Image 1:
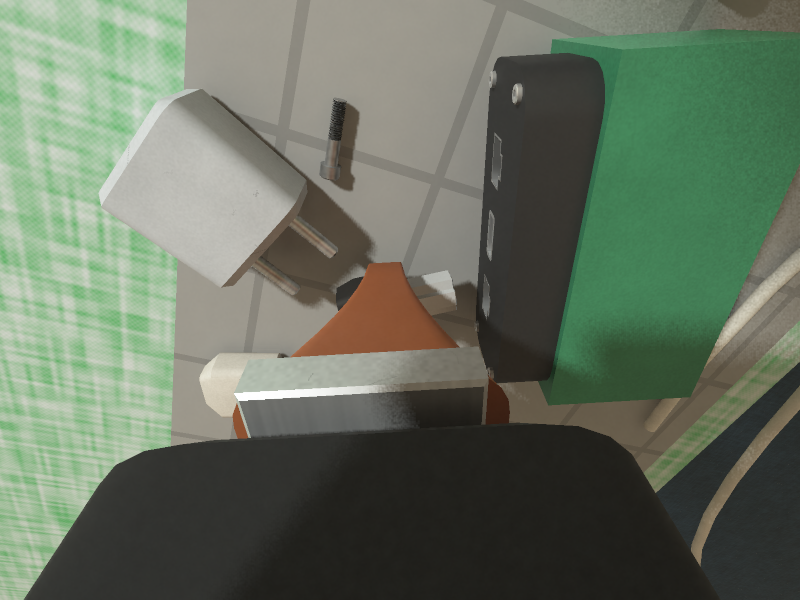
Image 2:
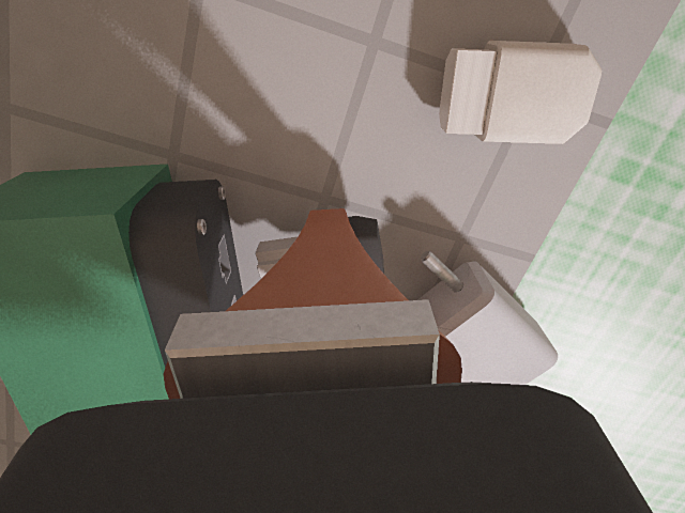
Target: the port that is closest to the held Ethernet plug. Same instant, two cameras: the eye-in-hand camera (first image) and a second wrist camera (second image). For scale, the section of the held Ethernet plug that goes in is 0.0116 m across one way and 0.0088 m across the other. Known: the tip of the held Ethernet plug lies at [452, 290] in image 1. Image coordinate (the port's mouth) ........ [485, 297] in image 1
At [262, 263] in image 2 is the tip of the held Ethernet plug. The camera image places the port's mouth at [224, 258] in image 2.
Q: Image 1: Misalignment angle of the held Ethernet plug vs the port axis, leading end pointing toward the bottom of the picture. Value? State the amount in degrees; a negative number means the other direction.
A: -9

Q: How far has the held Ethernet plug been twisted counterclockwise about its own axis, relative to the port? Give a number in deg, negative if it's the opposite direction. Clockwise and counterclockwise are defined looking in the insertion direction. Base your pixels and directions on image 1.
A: +3

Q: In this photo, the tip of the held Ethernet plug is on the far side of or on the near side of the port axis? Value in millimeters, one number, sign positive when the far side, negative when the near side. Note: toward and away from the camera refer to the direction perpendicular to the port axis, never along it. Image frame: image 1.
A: -1

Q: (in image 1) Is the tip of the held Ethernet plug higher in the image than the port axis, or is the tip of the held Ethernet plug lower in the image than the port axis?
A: Higher

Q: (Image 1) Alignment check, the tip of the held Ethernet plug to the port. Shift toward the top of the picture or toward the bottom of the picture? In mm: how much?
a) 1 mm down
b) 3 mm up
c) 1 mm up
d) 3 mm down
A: d
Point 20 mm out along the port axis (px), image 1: [425, 300]
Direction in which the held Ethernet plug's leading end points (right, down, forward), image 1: [0.98, -0.21, 0.00]
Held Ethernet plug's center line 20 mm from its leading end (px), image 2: [325, 254]
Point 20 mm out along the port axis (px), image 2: [290, 255]
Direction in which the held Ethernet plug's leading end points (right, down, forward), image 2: [-0.98, 0.13, 0.14]
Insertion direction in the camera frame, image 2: [-1.00, 0.06, 0.00]
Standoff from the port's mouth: 11 mm
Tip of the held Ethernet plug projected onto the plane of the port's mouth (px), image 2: [227, 265]
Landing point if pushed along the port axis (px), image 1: [485, 288]
